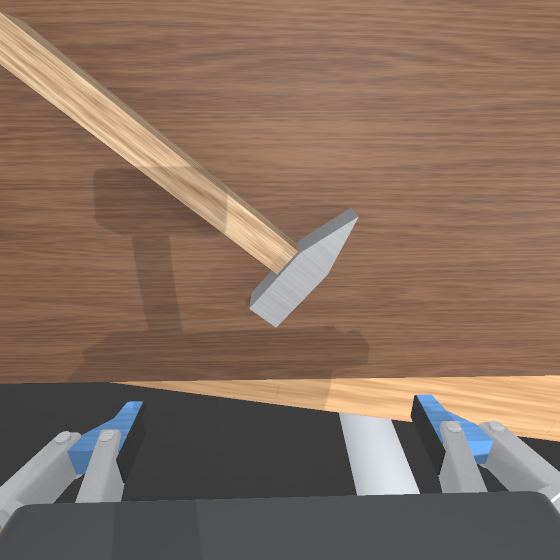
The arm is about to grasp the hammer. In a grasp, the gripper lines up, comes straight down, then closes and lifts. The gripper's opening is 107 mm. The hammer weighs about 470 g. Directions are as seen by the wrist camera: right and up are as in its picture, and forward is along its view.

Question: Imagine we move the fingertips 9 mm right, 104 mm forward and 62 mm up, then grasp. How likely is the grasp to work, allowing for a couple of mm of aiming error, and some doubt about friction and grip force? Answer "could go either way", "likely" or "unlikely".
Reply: could go either way

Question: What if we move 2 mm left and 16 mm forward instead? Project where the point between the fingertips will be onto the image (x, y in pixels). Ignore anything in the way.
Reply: [274, 395]

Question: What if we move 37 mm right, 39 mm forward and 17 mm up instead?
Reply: [351, 347]

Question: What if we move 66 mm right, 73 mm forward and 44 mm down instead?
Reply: [386, 434]

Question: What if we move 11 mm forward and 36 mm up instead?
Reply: [280, 316]

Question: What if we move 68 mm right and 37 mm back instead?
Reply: [510, 456]

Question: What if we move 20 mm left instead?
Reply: [232, 409]

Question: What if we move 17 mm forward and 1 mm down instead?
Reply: [280, 398]

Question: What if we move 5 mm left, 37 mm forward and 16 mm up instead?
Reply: [271, 349]
